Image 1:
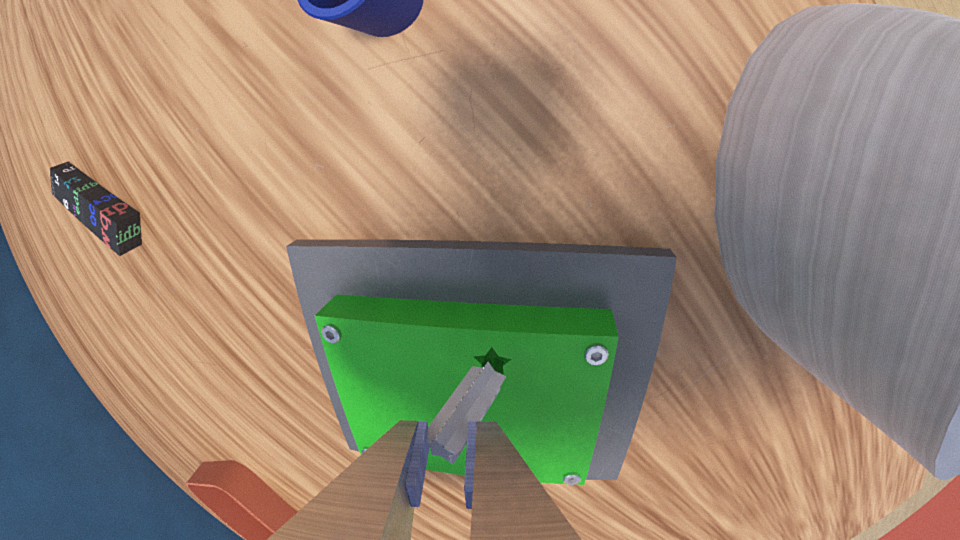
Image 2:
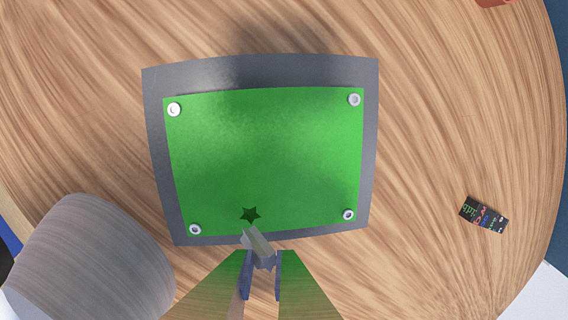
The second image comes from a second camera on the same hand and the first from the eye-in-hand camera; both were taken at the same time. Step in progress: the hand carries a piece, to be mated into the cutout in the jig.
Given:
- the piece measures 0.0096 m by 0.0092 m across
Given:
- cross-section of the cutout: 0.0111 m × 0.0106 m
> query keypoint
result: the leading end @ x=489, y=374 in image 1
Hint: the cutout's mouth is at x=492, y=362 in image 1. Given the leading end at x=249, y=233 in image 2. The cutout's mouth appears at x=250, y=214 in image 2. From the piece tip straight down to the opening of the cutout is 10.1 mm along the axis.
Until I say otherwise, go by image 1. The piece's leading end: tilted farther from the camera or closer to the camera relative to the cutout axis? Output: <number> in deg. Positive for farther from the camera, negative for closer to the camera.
-10
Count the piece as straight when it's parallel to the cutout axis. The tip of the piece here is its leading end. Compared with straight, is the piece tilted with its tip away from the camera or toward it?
It's tilted with its tip toward the camera.
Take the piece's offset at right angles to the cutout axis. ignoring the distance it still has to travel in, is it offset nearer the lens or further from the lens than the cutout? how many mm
nearer the lens, 4.2 mm
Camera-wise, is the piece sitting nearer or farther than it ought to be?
nearer
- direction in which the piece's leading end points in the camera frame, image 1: [0.45, -0.49, 0.75]
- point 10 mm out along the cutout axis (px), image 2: x=250, y=226
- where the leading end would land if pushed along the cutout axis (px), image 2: x=248, y=222
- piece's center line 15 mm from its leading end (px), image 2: x=259, y=249
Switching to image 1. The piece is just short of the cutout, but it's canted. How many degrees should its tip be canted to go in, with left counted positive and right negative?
+15°
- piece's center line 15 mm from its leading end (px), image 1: x=461, y=416
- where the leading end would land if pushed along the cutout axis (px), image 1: x=495, y=351
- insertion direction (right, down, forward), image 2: [-0.14, -0.29, 0.95]
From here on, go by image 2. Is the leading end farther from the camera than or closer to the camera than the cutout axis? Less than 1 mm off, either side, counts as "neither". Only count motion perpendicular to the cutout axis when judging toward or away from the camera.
farther
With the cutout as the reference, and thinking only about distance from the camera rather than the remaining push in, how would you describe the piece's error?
Further from the camera than the target
